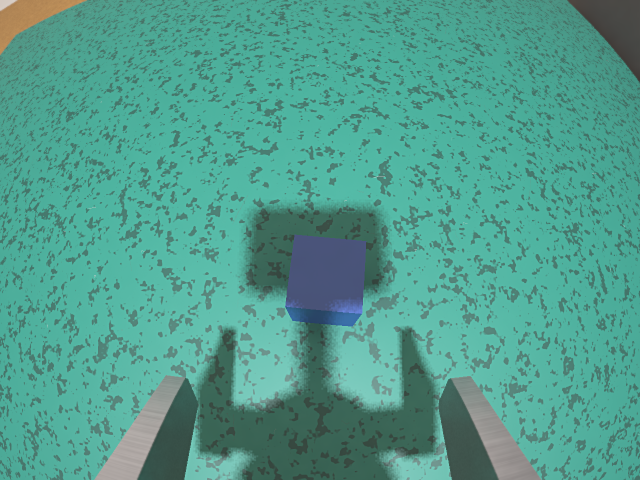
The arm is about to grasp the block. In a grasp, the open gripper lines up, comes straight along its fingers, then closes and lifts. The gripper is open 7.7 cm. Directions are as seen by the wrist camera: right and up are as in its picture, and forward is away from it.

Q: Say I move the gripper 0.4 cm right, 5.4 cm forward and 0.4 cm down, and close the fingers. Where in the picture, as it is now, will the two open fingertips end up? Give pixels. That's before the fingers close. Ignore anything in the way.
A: (243, 350) and (410, 349)

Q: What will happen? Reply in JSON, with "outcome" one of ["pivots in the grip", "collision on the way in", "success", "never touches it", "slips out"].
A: {"outcome": "never touches it"}
